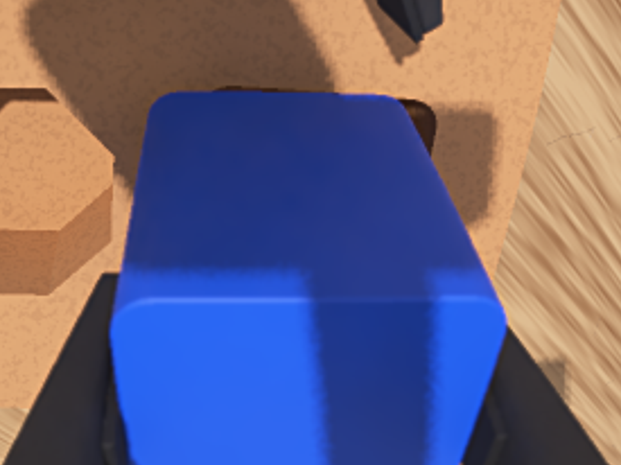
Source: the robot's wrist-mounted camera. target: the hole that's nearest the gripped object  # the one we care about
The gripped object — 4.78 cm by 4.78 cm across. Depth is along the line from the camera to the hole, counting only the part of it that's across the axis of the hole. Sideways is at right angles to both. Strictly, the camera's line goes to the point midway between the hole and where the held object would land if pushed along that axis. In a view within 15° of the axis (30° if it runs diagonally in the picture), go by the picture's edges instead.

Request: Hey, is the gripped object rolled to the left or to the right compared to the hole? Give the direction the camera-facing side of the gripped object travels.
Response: left

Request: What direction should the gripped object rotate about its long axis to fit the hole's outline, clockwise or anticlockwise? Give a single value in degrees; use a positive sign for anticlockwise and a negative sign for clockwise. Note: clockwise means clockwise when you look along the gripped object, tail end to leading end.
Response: -5

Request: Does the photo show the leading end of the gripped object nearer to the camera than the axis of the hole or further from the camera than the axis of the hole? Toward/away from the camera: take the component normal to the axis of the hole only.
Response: nearer

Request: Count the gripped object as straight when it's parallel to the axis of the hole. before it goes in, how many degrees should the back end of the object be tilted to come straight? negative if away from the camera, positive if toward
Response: +4°

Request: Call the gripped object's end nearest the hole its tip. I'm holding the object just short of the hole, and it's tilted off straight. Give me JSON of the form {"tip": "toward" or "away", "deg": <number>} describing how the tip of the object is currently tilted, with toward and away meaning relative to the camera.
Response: {"tip": "toward", "deg": 4}

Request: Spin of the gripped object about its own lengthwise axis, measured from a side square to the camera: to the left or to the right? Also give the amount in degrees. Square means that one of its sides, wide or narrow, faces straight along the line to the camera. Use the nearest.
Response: 9° right
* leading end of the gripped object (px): [275, 204]
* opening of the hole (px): [309, 206]
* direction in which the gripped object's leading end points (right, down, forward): [0.00, -0.58, 0.81]
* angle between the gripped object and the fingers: 0°
